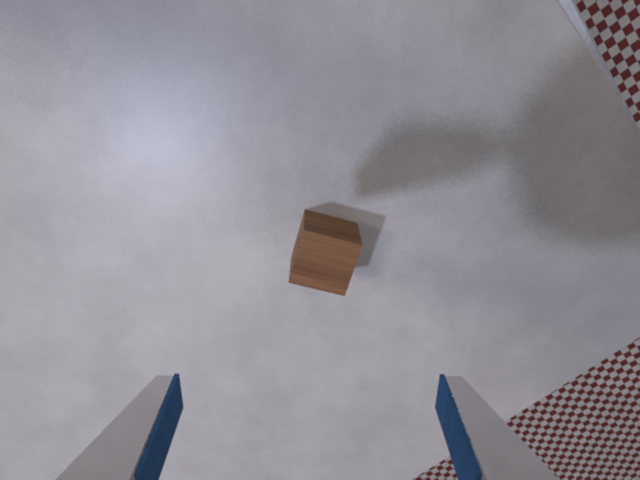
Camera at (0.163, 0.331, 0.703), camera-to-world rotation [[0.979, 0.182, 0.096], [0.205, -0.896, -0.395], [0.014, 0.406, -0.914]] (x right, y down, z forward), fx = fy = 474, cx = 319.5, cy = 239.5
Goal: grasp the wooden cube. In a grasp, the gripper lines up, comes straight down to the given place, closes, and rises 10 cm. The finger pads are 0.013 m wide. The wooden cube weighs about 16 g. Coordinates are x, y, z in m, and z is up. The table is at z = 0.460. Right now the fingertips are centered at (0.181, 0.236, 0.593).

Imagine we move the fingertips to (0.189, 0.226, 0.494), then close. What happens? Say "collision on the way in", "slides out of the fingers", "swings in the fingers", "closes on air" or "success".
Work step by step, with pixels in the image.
Open fingertips: (246, 268) and (397, 269)
Their height above the table: 0.034 m
Way in: clear.
Between the pads: nothing. They close 0.004 m short of it.
Answer: closes on air

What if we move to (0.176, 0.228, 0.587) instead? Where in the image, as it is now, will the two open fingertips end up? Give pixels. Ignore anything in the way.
(165, 394) and (406, 395)

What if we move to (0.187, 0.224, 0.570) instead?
(211, 371) and (425, 371)

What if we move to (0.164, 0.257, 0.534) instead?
(179, 234) and (373, 235)

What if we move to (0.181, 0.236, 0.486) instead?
(235, 240) and (385, 241)
